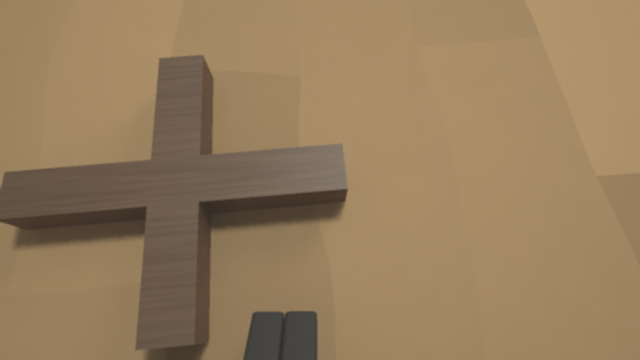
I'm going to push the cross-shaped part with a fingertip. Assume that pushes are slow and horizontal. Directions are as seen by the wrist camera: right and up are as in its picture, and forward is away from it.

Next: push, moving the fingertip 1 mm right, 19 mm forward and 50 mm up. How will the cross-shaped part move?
It slides, and turns counterclockwise by about 25° (seen from above).

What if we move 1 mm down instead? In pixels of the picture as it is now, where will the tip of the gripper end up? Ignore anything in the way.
(285, 328)
